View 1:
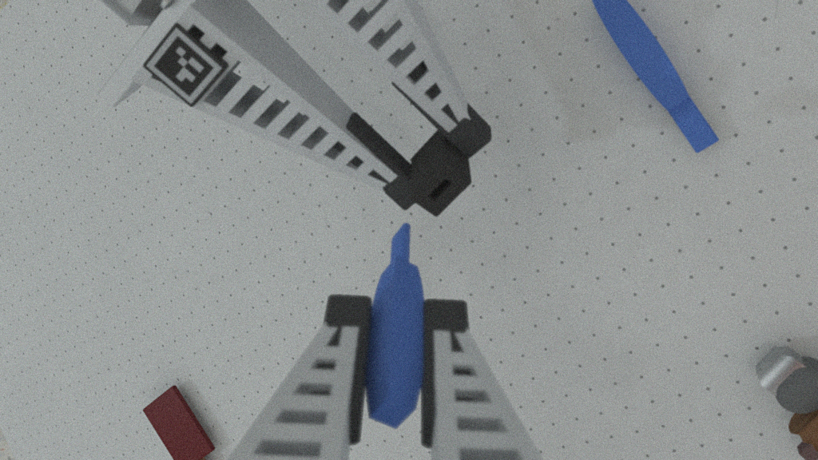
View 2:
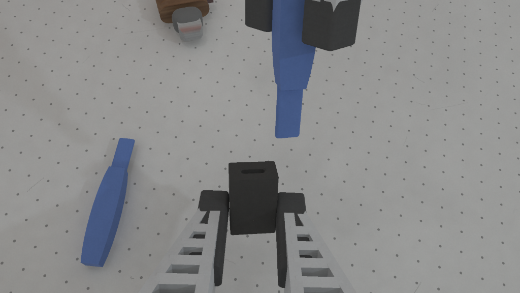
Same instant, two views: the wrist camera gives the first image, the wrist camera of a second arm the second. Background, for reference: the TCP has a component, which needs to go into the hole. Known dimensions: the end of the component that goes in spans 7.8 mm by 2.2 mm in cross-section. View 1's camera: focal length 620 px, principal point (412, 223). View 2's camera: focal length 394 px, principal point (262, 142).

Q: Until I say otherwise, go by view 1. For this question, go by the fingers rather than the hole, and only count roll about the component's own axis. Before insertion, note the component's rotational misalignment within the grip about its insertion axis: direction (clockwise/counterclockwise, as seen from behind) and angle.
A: Clockwise, 30°

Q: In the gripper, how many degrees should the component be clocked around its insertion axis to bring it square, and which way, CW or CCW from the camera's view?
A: 30° CCW

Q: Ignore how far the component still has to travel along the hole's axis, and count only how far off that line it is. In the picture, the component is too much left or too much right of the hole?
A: Too much left

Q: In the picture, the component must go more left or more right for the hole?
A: More right

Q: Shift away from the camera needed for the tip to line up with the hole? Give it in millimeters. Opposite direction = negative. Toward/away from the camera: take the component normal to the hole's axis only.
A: -3

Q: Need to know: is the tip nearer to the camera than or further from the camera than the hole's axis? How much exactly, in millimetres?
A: 3 mm further

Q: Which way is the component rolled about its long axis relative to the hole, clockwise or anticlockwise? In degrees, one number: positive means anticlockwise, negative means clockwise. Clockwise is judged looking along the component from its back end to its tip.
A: 6

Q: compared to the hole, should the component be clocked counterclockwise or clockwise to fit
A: clockwise

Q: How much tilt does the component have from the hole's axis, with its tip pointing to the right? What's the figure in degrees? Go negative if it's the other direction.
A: 0
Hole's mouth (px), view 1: (440, 190)
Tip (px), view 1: (401, 232)
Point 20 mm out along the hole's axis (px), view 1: (442, 229)
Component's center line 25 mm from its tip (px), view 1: (398, 292)
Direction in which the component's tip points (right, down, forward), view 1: [0.01, -0.57, 0.82]
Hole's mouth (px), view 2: (253, 170)
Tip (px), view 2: (287, 136)
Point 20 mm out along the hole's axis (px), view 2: (254, 118)
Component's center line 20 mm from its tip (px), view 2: (291, 74)
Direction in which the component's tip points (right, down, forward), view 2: [-0.03, 0.87, 0.50]
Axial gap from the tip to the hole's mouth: 17 mm
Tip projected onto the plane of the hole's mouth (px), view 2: (284, 180)
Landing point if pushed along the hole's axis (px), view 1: (402, 199)

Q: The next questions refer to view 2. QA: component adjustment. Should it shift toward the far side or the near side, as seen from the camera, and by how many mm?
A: Far side, 5 mm

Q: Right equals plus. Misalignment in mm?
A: 11 mm

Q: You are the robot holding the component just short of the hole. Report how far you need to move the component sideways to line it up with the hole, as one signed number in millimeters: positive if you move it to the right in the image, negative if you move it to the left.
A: -11 mm
